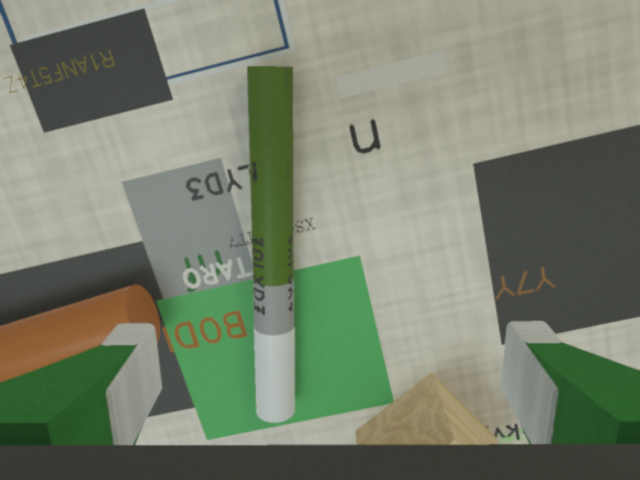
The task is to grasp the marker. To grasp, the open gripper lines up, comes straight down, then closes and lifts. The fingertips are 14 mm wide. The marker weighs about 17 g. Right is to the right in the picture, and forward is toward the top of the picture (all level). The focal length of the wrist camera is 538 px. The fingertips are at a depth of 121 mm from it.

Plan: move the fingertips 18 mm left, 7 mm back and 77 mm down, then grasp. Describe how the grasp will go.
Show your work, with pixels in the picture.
Open fingertips: (173, 266) and (384, 264)
Their height above the table: 20 mm
Way in: clear.
Between the pads: nothing. They close 4 mm short of it.
Answer: The fingers miss it, and close on air.

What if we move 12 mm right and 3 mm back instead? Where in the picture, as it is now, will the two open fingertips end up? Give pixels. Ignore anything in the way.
(213, 370) and (555, 368)

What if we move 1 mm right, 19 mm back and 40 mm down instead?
(207, 345) and (459, 344)
